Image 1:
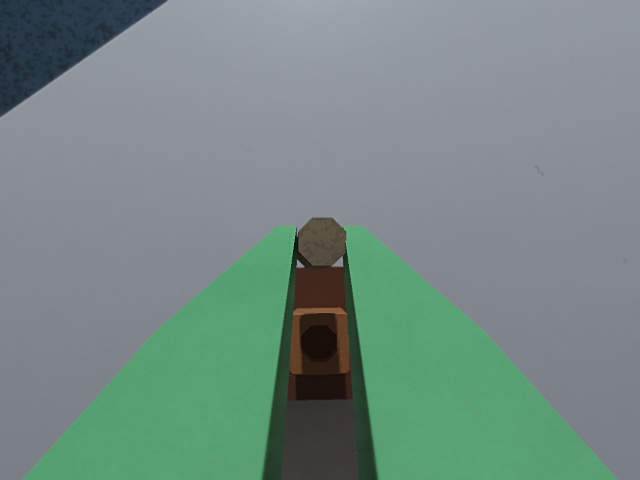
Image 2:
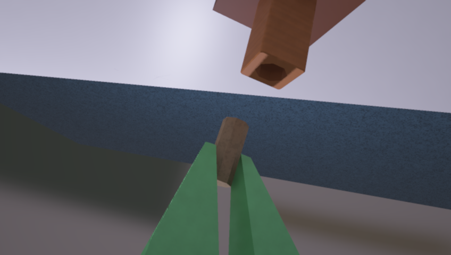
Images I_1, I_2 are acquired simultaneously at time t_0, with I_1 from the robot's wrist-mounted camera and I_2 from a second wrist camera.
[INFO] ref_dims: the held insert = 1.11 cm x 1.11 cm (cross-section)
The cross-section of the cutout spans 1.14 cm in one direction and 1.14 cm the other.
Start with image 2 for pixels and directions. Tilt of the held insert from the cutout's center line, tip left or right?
Right
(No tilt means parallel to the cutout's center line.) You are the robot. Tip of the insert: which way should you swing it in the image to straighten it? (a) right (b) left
b
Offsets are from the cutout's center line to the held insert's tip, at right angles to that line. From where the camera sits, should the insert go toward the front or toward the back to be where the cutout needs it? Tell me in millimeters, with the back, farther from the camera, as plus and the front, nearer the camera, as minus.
-27 mm
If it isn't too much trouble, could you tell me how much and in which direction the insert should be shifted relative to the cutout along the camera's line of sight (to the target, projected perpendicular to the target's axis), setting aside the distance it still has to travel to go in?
27 mm toward the camera
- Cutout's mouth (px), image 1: (319, 343)
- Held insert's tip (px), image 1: (315, 250)
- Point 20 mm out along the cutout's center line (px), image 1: (318, 352)
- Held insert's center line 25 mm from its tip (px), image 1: (321, 242)
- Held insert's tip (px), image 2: (236, 123)
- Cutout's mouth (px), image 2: (271, 72)
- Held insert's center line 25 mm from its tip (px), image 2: (219, 175)
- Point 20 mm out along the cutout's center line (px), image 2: (260, 120)
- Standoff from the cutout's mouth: 1.3 cm
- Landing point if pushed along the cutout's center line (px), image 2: (242, 98)
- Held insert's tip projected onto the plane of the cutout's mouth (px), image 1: (315, 253)
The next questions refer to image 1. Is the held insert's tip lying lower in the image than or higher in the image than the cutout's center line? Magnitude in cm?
Higher, 2.8 cm
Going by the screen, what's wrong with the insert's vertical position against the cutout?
It's high
